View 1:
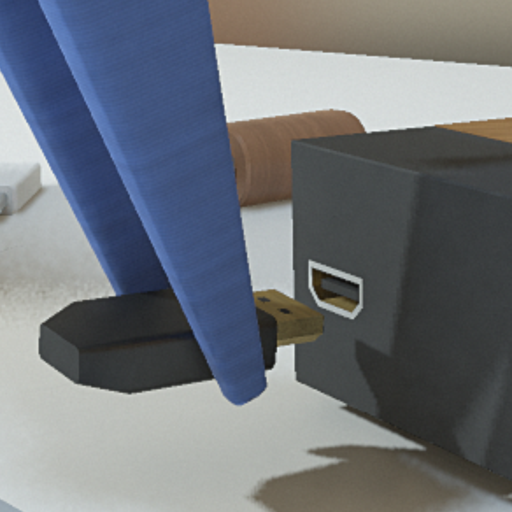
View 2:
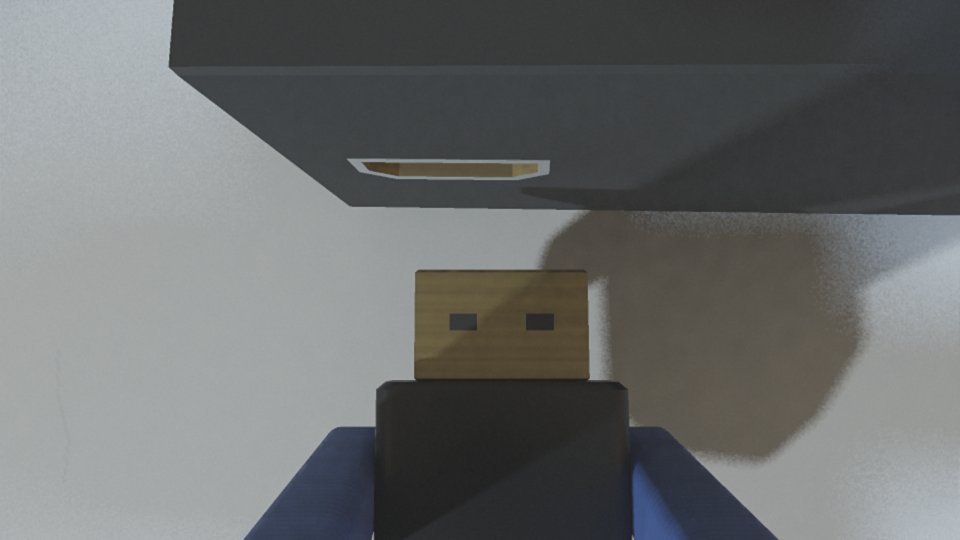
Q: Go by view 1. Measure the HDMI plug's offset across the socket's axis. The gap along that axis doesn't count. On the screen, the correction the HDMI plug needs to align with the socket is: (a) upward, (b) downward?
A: (a) upward
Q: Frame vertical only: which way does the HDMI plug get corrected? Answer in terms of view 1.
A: Toward the top
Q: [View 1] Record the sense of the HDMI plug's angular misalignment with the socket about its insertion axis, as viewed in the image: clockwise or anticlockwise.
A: clockwise
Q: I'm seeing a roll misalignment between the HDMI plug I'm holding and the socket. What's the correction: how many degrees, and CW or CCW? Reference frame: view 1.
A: 5° CCW
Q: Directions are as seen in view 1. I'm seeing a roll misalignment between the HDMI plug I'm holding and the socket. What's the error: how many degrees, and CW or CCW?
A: 5° CW
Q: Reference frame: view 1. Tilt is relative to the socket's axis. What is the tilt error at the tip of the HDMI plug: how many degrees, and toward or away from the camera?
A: 2° away from the camera
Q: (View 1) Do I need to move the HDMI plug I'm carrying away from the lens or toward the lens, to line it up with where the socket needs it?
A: I need to move it away from the lens.
